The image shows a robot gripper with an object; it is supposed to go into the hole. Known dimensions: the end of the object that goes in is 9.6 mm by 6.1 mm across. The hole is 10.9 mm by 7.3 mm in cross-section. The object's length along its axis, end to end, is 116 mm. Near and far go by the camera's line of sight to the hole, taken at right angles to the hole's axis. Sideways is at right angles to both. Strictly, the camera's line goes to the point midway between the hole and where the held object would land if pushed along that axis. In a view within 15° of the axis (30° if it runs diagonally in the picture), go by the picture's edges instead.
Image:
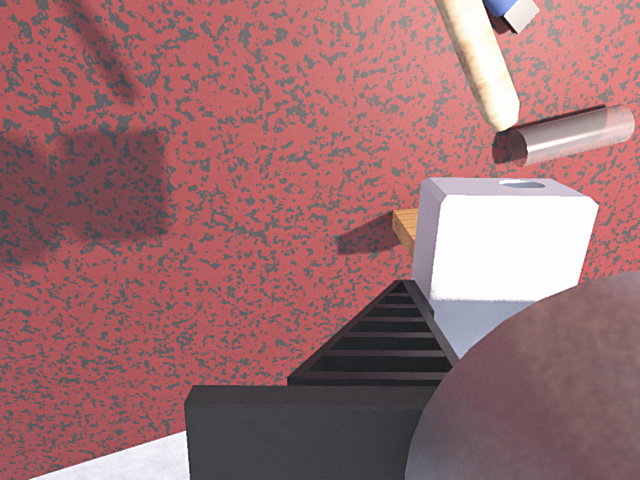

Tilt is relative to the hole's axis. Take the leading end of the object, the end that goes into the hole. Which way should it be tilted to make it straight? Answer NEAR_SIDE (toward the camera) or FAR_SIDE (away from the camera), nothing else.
NEAR_SIDE

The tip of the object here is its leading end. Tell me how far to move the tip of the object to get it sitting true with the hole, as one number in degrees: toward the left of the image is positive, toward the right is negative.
27°

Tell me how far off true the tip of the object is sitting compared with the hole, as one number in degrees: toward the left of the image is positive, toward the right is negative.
-27°

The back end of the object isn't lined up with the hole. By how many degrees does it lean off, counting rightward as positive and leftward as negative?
-27°

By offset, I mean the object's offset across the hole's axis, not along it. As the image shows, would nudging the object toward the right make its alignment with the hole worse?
No

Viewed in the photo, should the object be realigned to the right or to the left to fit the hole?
Right

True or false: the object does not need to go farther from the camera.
True
